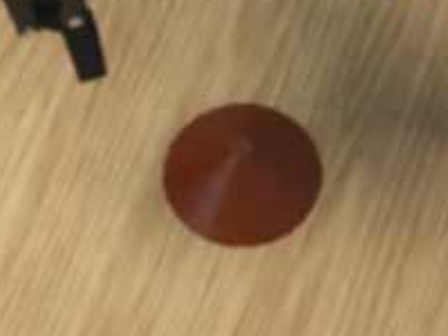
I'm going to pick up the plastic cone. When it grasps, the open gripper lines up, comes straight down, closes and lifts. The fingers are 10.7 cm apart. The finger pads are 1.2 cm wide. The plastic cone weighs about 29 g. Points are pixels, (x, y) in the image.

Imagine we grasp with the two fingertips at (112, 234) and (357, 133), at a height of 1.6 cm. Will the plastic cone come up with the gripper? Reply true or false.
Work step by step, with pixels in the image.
Way in: clear.
The fingers overlap it by 0.9 cm from their tips.
They meet a corner or a slope.
That's too steep for friction to hold.
Answer: false
